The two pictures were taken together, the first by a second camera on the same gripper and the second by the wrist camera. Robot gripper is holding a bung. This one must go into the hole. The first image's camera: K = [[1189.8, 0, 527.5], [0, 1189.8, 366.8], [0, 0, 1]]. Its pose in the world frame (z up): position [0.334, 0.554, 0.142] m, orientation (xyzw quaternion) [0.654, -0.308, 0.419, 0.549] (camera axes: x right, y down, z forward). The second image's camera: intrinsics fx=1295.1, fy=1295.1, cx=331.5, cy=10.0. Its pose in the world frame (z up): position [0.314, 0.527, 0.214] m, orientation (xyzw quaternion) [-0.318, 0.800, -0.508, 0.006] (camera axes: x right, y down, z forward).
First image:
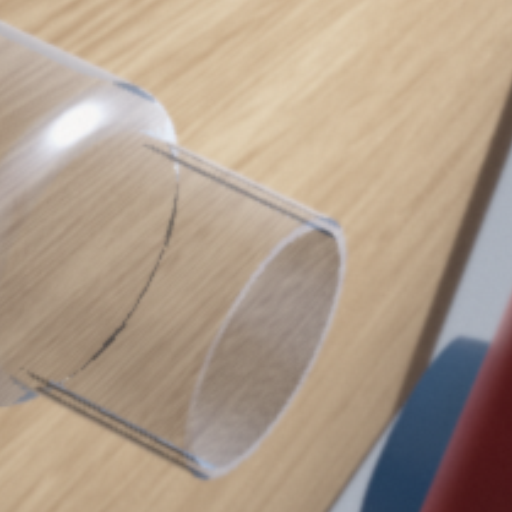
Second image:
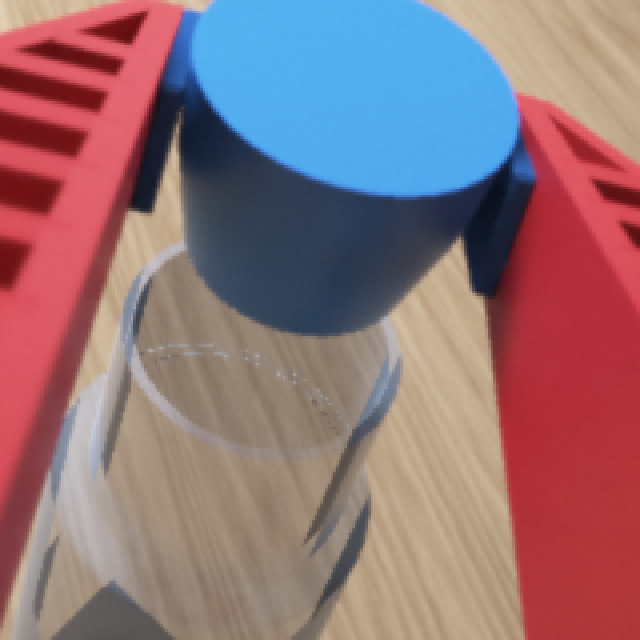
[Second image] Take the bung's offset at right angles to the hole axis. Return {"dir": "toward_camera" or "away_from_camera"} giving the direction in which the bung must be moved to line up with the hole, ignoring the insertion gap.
{"dir": "away_from_camera"}
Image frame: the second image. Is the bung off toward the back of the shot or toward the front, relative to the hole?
Toward the front
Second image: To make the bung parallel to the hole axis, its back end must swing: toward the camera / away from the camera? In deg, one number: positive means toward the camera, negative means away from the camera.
0
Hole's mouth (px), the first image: [271, 349]
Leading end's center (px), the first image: [415, 436]
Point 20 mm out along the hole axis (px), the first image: [424, 427]
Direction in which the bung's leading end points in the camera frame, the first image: [-0.89, -0.43, 0.14]
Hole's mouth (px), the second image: [264, 335]
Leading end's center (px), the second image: [298, 242]
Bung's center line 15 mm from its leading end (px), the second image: [335, 136]
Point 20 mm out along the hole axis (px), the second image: [306, 215]
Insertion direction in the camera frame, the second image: [-0.26, 0.79, 0.56]
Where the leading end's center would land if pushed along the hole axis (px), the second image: [254, 368]
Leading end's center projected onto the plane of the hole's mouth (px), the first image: [252, 354]
